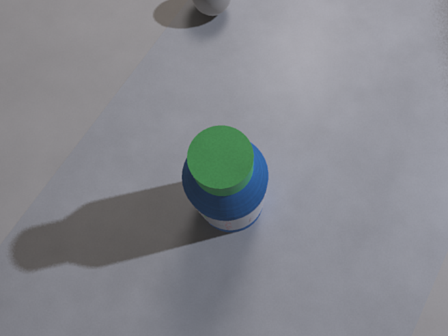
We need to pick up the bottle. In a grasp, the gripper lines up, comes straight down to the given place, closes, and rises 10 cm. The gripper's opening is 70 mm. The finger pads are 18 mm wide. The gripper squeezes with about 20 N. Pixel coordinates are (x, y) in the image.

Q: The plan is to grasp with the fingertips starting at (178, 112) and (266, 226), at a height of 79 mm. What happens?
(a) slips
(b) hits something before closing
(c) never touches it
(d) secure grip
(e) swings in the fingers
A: d
